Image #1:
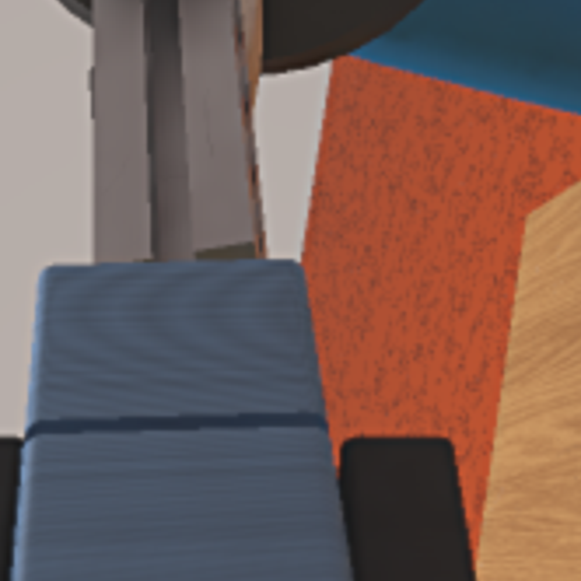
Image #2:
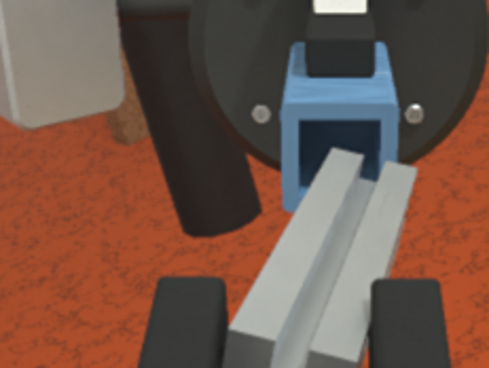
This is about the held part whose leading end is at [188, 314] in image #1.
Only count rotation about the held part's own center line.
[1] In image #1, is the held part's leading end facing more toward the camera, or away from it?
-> toward
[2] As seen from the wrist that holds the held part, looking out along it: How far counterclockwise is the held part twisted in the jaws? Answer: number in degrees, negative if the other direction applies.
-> -10
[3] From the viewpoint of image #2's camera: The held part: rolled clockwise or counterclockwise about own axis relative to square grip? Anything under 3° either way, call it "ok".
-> clockwise
